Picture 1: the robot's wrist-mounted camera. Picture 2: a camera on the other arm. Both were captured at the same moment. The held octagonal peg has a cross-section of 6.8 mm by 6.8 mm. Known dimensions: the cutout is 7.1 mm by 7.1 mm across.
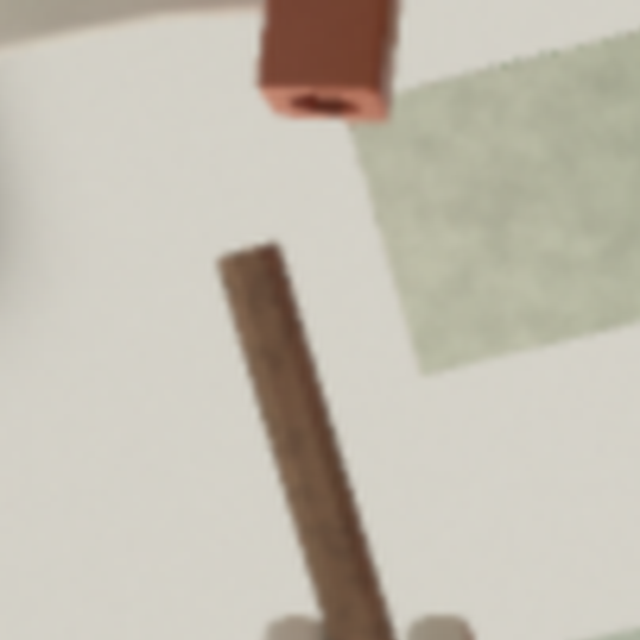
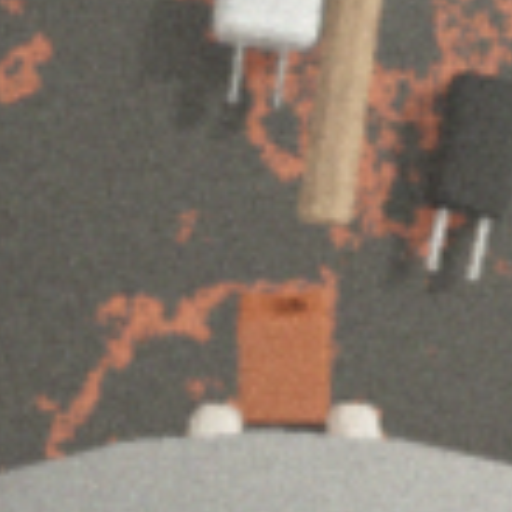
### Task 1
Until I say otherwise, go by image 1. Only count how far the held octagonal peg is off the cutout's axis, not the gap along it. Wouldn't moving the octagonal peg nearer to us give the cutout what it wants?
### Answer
Yes
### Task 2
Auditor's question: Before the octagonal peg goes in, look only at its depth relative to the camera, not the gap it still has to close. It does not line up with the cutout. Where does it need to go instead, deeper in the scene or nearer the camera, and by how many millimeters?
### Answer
Nearer the camera, 7 mm
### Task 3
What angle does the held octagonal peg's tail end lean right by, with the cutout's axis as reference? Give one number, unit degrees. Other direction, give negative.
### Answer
22
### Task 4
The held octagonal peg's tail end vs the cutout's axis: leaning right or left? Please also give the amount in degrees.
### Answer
Right, 22°
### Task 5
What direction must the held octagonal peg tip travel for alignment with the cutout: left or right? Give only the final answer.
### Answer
Right
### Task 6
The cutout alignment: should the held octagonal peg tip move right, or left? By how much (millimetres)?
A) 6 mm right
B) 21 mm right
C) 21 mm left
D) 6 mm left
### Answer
A
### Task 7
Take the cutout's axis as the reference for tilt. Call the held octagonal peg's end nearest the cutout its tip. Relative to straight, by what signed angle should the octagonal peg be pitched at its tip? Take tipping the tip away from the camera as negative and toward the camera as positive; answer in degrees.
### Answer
-5°
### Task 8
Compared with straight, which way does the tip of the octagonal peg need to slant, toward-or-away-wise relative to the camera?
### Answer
Away from the camera
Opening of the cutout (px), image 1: (323, 105)
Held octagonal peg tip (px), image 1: (247, 250)
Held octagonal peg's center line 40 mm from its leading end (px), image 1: (357, 619)
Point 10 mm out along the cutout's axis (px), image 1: (313, 201)
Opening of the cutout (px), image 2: (282, 305)
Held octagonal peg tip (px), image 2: (323, 221)
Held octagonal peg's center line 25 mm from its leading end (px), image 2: (349, 39)
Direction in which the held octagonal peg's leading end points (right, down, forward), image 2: [-0.14, 0.99, -0.04]
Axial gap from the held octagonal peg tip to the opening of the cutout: 14 mm
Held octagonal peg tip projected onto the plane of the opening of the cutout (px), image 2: (323, 323)
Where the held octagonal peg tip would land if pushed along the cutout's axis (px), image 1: (262, 115)
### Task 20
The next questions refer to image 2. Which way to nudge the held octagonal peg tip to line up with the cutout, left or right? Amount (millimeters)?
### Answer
Left, 6 mm
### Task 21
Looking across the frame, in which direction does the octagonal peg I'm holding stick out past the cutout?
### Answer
To the right.
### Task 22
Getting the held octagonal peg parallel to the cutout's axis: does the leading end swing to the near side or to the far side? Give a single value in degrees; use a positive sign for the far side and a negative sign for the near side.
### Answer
21
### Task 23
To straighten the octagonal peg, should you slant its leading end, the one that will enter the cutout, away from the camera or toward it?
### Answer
away
